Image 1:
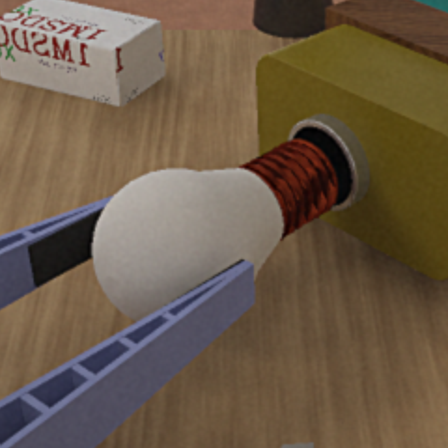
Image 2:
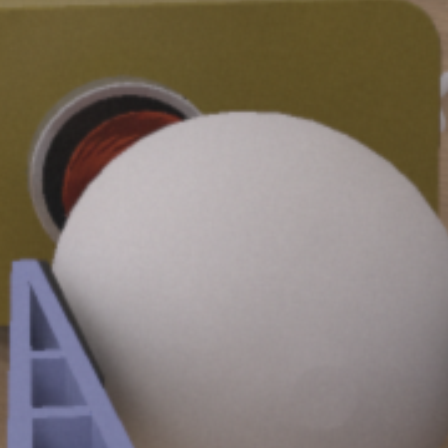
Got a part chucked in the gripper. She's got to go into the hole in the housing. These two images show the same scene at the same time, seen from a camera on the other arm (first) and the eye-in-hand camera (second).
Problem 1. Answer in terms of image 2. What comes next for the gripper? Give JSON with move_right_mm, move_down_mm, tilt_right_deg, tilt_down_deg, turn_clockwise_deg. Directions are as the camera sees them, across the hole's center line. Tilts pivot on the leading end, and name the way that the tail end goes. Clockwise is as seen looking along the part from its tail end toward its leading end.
{"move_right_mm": -1.2, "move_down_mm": 0.1, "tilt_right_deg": -3, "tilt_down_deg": 0, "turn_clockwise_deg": 0}
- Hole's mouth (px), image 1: (320,166)
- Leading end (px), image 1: (309,175)
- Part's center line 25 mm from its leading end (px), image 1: (253,207)
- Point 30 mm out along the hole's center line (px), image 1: (251,202)
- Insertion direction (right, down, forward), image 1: [0.62, -0.41, 0.67]
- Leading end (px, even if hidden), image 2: (142,190)
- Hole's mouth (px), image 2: (128,179)
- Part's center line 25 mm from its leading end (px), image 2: (184,237)
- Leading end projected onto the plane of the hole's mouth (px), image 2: (136,179)
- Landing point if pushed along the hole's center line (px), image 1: (323,167)
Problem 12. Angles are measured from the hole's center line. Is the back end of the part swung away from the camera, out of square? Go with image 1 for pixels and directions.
No
